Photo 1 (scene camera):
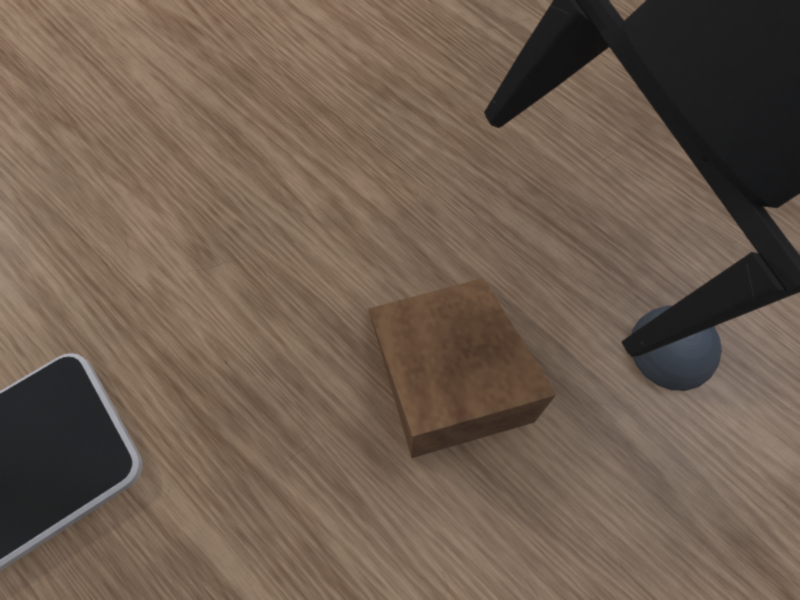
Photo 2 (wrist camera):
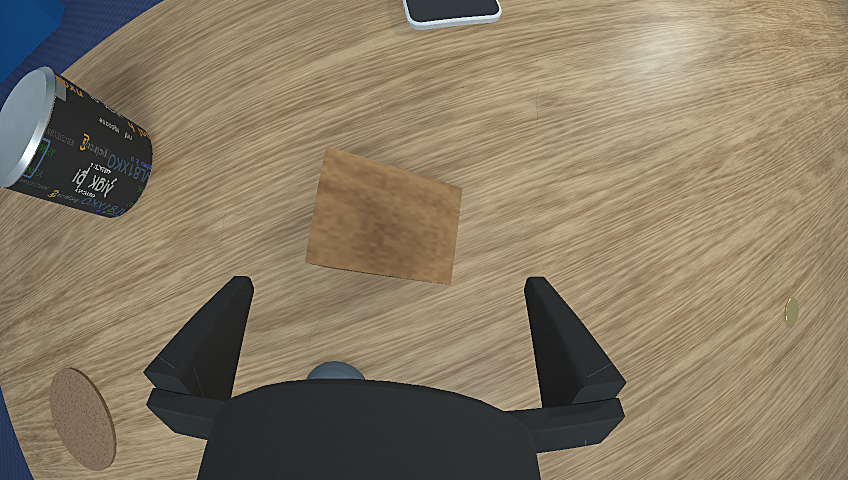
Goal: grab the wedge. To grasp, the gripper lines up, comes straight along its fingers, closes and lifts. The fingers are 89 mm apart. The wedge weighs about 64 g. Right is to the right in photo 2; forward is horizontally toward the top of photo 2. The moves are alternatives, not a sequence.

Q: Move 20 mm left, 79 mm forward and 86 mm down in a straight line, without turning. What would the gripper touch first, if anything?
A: The wedge

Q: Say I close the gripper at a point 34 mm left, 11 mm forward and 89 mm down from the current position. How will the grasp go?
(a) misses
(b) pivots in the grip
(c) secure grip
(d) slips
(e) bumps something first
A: e

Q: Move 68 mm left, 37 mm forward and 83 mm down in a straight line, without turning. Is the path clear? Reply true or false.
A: false
